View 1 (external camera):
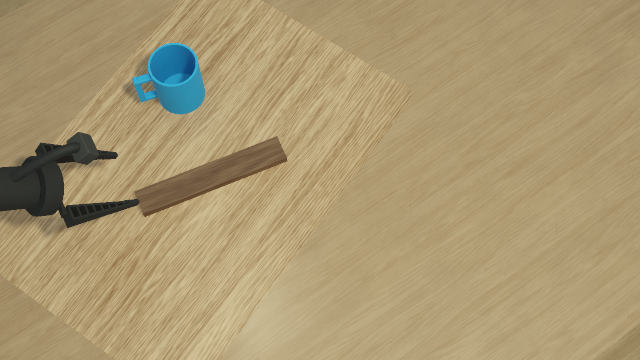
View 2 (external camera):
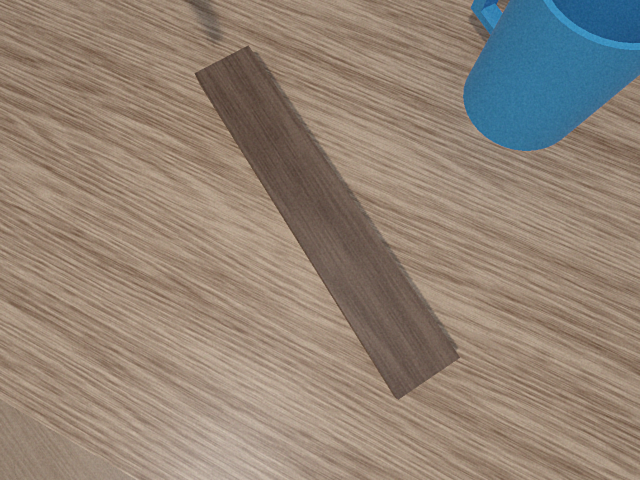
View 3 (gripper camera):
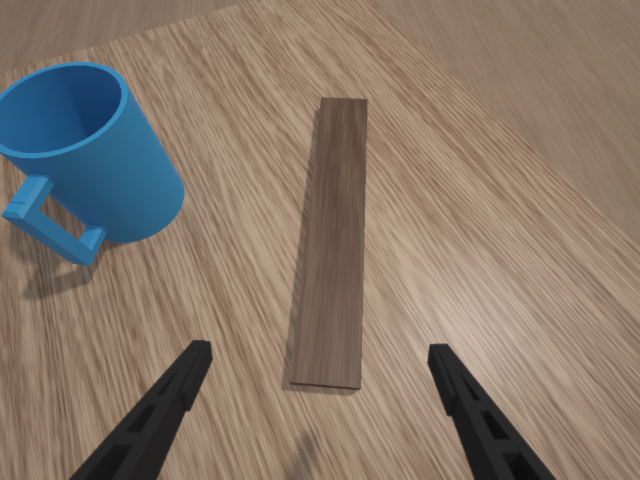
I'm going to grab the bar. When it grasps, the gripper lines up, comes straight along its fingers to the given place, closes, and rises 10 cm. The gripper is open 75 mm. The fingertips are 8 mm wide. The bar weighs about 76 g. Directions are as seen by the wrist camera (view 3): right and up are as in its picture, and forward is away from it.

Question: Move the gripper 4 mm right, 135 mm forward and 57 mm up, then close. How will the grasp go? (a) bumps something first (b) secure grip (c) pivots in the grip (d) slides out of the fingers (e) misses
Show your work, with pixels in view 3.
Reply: Open fingertips: [274, 213] and [377, 214]
Their height above the table: 12 mm
Way in: clear.
The fingers overlap it by 7 mm from their tips.
Width at the pads: 41 mm
Once gripped, the pads press on it about 5° from head-on.
Weight: about 76 g
Center of mass: [336, 215]
The pads can hold that.
Answer: b

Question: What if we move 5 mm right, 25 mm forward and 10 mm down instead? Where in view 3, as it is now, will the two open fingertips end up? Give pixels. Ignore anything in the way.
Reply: [241, 355] and [421, 357]
